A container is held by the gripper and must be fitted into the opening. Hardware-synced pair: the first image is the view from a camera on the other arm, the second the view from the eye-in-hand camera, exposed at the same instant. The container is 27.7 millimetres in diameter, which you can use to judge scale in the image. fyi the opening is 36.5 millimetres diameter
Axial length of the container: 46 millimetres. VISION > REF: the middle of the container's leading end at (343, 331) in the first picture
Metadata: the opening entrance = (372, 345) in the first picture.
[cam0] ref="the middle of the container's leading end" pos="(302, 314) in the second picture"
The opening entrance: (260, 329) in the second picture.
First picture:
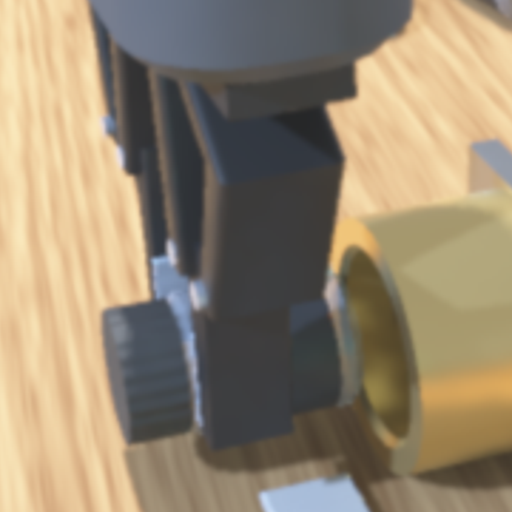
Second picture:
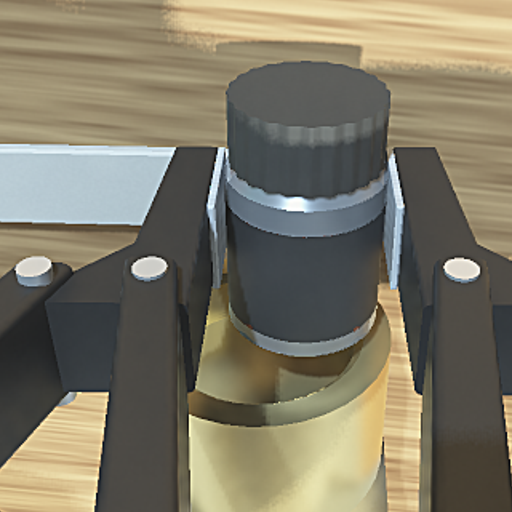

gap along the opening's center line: 3.1 mm
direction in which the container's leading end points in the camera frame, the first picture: [0.97, -0.16, 0.20]

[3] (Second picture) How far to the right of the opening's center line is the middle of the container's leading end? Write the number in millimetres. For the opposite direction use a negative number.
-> +7.9

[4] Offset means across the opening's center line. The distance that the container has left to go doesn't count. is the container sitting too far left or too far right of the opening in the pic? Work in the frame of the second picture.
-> too far right
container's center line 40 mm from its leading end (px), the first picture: (144, 371)
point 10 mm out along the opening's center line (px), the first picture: (322, 356)
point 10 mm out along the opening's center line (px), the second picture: (259, 287)
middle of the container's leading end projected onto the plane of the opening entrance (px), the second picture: (302, 327)
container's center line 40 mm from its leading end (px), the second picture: (307, 123)
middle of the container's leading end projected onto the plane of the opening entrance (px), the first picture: (358, 328)
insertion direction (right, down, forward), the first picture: [0.96, -0.17, 0.21]
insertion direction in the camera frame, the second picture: [0.00, 0.84, 0.54]

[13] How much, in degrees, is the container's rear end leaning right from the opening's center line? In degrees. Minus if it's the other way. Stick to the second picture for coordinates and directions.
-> +1
